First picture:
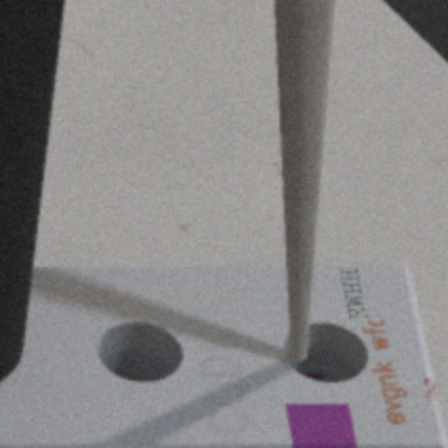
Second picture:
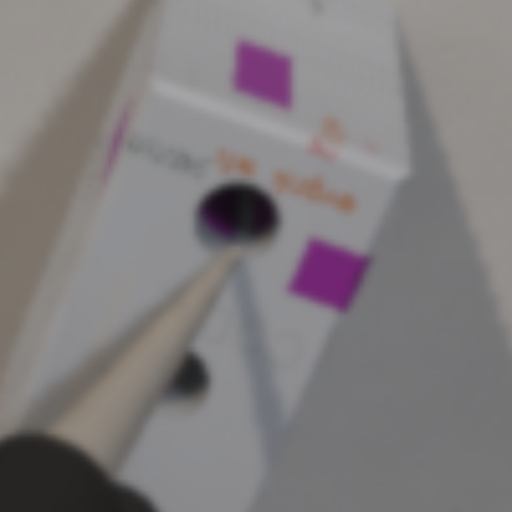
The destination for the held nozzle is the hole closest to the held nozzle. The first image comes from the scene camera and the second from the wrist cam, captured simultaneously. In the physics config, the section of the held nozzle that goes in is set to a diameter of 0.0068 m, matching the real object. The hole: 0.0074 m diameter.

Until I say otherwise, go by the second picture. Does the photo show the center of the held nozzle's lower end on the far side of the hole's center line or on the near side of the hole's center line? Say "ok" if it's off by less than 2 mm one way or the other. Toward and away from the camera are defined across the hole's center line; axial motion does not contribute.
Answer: far side
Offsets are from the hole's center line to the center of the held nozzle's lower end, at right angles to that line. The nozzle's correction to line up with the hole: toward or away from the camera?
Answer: Toward
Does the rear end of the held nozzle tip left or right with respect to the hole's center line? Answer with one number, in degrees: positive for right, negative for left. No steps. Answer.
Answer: -13
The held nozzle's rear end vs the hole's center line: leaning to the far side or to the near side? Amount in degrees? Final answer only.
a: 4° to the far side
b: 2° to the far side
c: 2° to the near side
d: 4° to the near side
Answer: b
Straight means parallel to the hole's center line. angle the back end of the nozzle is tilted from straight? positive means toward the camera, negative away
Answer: -2°
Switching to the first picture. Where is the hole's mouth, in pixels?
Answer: [325, 352]
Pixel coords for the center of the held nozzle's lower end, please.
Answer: [298, 356]
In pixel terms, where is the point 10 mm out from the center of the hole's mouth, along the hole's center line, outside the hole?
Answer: [342, 268]
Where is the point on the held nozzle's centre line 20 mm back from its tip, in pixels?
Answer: [302, 157]
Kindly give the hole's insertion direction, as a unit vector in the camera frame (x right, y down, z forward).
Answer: [0.00, 0.70, 0.72]
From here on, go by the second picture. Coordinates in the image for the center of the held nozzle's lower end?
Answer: [235, 252]
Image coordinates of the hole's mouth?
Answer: [237, 222]
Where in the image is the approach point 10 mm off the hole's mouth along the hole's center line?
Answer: [233, 260]
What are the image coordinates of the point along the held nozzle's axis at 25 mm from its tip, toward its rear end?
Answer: [156, 356]
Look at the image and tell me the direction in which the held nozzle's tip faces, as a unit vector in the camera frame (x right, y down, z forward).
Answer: [0.41, -0.38, 0.83]
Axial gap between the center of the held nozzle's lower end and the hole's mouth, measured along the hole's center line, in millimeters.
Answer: 0.3 mm
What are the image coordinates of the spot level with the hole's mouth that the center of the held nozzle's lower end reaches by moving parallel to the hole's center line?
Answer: [235, 251]
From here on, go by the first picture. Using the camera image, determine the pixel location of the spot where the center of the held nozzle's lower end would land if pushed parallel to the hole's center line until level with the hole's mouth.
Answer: [298, 359]
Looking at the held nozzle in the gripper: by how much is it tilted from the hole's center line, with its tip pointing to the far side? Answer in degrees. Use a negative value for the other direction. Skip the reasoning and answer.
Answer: -10
